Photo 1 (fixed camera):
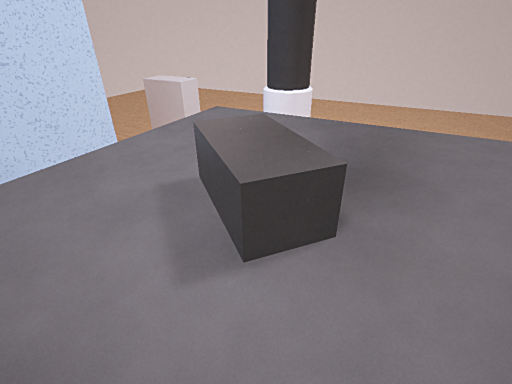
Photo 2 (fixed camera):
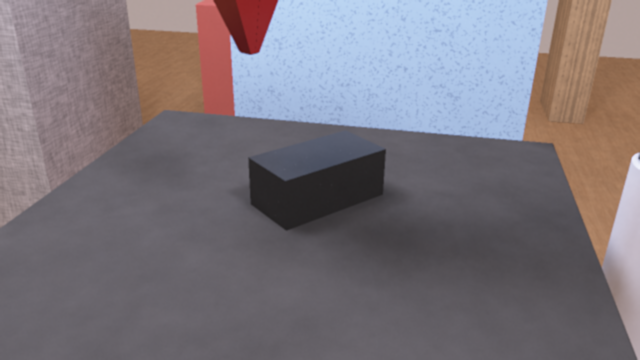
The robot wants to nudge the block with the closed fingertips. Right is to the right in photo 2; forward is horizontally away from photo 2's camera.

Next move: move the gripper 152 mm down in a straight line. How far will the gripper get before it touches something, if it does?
About 125 mm
